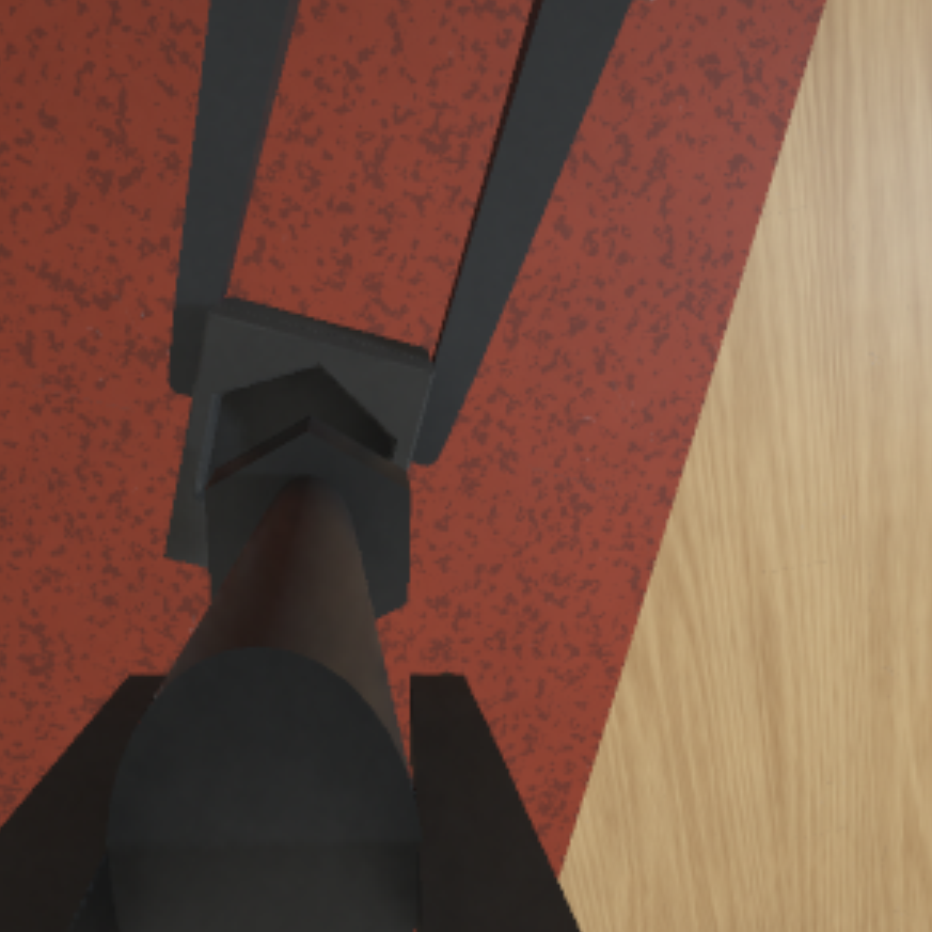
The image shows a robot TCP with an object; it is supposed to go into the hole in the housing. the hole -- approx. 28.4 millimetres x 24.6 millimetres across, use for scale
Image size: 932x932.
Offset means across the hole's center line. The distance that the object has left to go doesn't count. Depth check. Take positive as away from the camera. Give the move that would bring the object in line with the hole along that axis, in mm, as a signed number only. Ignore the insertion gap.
-3.3
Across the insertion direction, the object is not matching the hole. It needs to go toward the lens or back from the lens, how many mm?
Toward the lens, 3.3 mm.
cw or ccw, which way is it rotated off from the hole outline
ccw
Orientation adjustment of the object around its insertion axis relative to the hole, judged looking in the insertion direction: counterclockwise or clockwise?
clockwise
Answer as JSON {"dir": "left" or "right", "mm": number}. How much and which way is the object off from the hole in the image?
{"dir": "right", "mm": 4.0}
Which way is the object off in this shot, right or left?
It's off to the right.
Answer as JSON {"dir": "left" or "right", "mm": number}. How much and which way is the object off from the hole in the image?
{"dir": "right", "mm": 4.0}
